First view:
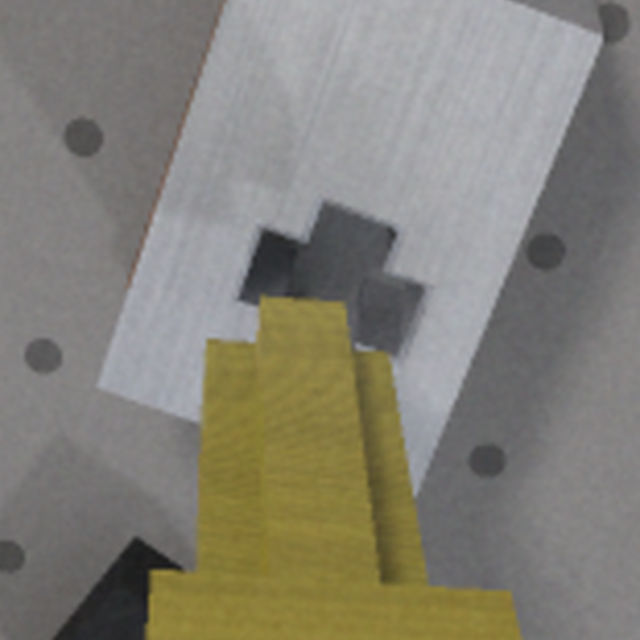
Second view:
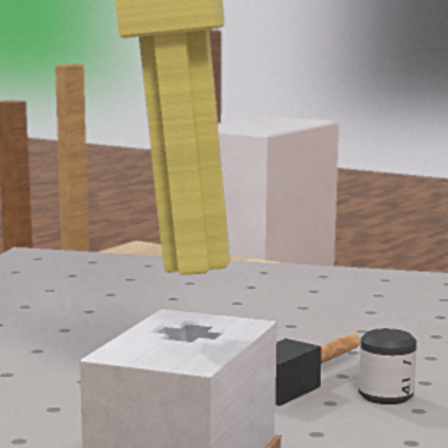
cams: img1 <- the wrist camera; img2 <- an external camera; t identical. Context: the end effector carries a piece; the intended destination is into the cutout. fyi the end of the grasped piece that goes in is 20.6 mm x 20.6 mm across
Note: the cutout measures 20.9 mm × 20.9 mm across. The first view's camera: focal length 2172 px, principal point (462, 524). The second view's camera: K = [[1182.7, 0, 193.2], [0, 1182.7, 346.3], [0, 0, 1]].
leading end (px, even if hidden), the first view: (294, 380)
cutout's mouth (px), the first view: (330, 296)
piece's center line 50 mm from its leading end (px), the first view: (307, 589)
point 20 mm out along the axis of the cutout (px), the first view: (319, 353)
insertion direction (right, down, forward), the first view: [0.01, -0.42, 0.91]
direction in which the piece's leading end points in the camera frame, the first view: [-0.09, -0.45, 0.89]
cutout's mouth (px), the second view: (188, 331)
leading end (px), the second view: (197, 268)
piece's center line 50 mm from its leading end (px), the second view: (182, 112)
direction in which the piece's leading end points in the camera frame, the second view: [0.10, 0.96, 0.26]
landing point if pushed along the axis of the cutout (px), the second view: (197, 328)
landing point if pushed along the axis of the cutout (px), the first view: (307, 321)
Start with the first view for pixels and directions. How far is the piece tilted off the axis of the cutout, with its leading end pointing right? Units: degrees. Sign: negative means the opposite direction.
-6.1
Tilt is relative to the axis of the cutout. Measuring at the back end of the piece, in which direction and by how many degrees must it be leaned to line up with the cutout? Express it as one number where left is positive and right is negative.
+6.1°
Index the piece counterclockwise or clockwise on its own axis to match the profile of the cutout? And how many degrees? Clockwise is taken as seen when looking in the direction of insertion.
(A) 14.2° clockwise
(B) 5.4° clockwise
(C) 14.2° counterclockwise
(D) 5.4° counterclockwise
A
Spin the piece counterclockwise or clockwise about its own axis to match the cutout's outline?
clockwise
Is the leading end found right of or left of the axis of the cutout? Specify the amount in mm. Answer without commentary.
left, 2.2 mm
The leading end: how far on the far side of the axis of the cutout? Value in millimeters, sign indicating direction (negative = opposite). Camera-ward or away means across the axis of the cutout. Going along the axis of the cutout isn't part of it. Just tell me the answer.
+3.8
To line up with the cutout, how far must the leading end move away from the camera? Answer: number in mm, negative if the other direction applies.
-3.8
